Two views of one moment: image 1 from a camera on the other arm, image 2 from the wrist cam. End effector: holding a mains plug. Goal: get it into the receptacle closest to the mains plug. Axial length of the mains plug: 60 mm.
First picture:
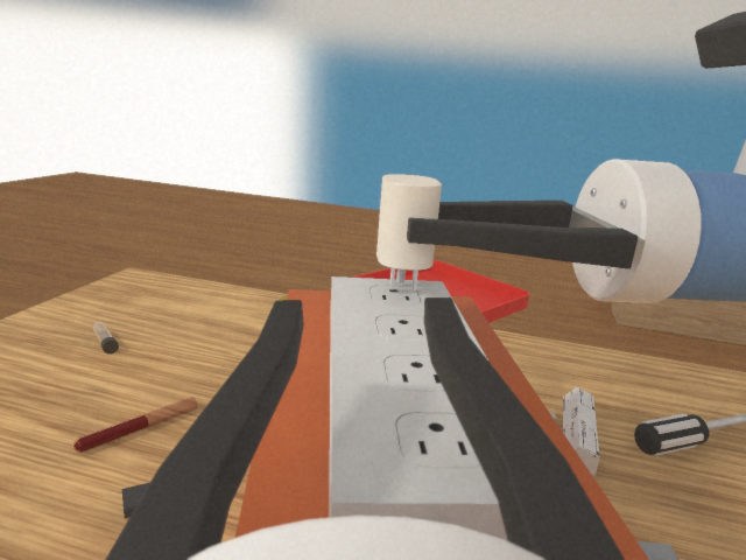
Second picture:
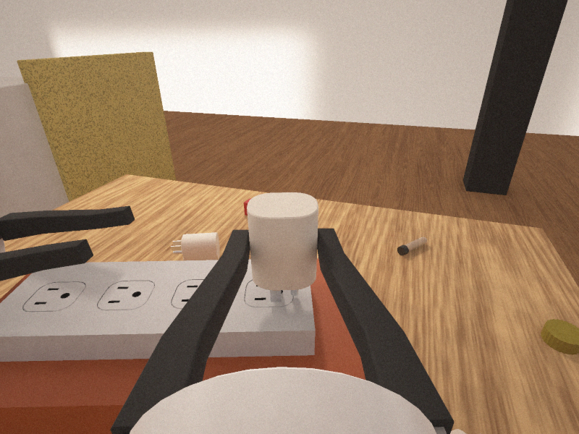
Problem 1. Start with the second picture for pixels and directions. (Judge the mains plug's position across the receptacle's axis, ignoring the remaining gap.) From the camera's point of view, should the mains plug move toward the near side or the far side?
Toward the far side.
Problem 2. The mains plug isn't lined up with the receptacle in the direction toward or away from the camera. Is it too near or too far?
Too near
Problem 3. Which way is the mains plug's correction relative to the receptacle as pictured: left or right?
Left
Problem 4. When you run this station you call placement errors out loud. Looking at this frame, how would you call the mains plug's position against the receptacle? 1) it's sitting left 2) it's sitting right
2
